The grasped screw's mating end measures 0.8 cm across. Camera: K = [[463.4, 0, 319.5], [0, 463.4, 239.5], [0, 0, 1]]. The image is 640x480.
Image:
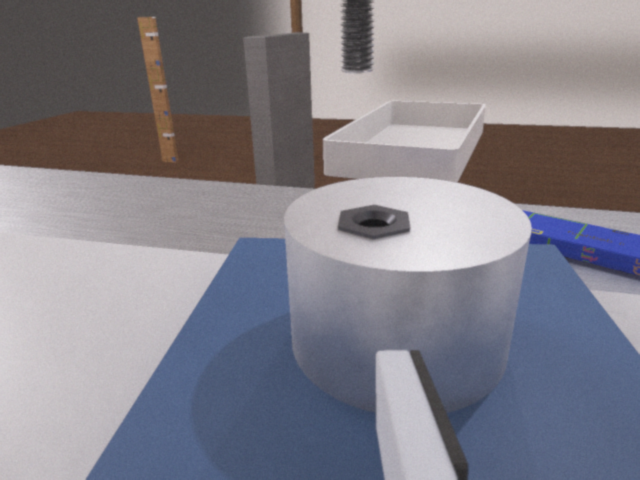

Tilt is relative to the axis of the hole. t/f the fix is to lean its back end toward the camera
false
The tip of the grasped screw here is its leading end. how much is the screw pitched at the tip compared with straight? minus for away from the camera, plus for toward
-5°
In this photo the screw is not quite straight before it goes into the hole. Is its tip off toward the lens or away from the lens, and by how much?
Away from the lens, 5°
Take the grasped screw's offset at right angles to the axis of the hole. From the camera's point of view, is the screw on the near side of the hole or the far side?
The near side.
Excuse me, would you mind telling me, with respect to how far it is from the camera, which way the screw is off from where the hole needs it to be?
Too near the camera
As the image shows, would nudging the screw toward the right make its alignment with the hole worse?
No
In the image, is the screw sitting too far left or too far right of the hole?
Left
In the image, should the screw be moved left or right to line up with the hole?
Right
